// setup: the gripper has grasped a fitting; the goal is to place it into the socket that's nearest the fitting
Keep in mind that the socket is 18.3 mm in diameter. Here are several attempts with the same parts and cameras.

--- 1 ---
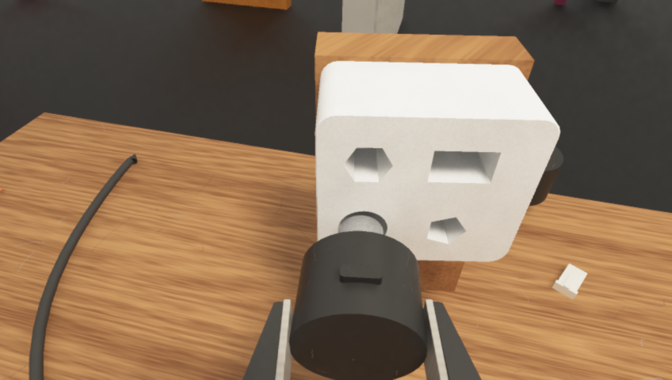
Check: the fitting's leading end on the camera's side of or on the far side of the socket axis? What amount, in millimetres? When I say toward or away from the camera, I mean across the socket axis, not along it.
0 mm
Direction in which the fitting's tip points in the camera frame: [0.07, -0.66, 0.75]
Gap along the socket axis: 1 mm

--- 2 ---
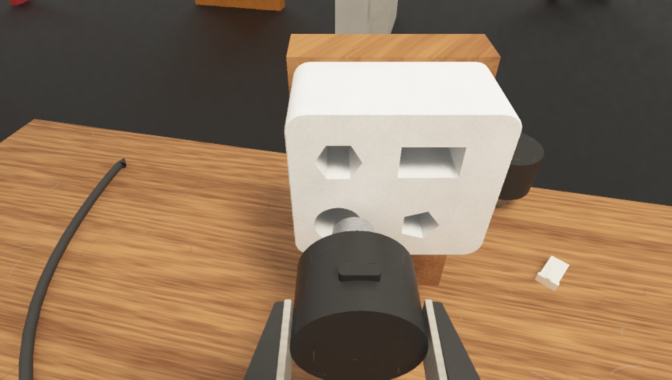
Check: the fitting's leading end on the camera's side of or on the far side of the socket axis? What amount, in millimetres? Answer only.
0 mm
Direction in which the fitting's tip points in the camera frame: [0.00, -0.64, 0.77]
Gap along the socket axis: 4 mm

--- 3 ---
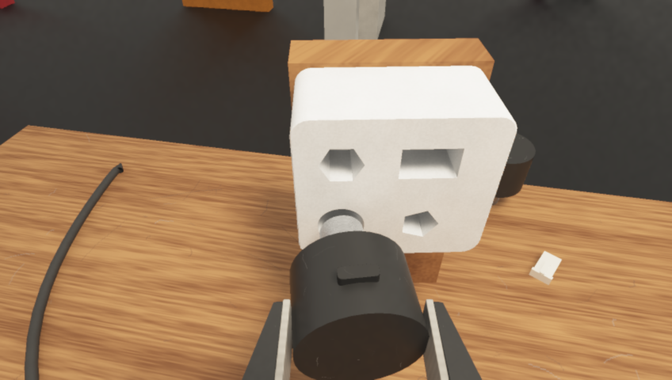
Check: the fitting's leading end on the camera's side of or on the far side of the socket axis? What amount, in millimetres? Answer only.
5 mm to the camera's side
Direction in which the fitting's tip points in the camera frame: [-0.12, -0.66, 0.74]
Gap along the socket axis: 7 mm

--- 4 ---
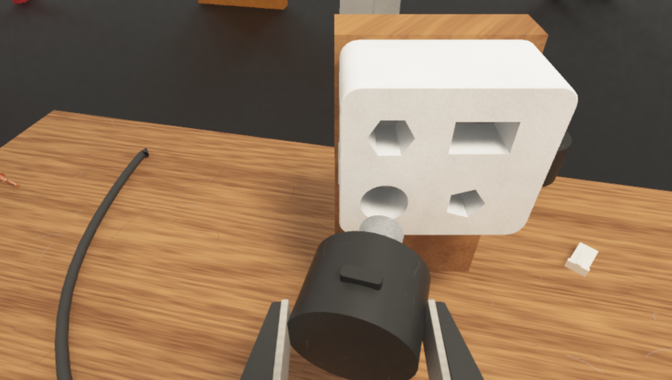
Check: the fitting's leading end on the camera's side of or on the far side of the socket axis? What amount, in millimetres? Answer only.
3 mm to the far side
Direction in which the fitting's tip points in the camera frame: [0.27, -0.66, 0.70]
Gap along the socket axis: 11 mm

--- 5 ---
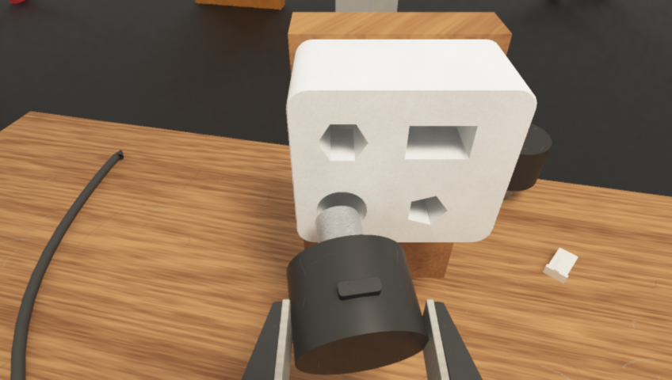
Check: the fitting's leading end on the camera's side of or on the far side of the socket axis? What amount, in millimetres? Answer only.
0 mm
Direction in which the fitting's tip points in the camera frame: [-0.15, -0.79, 0.59]
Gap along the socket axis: 4 mm
